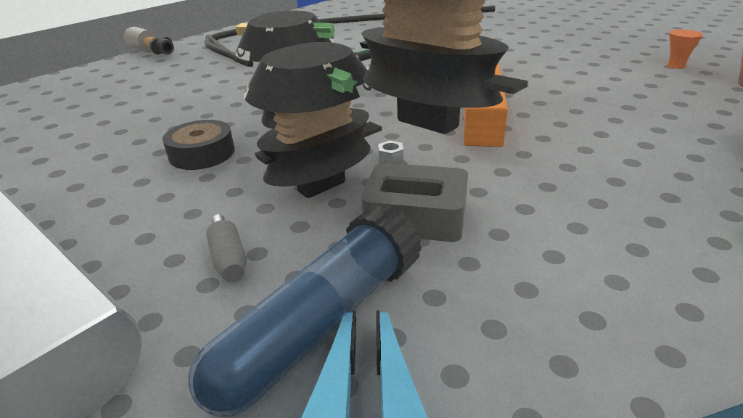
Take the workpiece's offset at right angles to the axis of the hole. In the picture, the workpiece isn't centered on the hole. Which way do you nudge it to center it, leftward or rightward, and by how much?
Leftward, 6 mm
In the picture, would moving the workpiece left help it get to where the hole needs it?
Yes
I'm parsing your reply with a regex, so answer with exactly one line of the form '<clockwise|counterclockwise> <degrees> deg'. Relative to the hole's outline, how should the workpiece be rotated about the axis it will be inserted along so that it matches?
counterclockwise 29 deg
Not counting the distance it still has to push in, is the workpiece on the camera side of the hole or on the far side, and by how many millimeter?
On the camera side, 5 mm.
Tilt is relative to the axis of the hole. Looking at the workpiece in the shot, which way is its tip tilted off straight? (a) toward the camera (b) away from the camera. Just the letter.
a
